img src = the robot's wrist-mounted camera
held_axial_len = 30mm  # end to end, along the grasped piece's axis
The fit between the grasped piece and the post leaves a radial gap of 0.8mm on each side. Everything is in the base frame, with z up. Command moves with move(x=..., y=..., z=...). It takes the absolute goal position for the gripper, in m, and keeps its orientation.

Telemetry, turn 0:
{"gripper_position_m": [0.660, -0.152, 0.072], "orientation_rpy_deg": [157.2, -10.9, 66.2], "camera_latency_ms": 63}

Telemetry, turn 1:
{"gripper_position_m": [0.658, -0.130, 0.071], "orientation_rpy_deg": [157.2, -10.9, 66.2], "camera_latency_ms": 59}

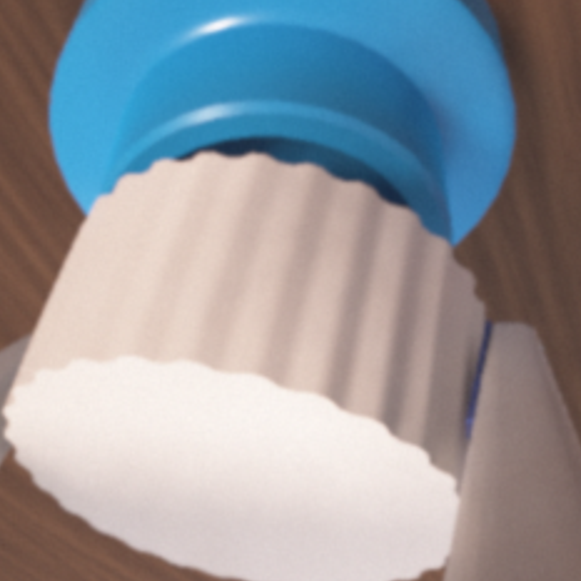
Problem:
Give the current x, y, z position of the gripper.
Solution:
[0.658, -0.130, 0.071]
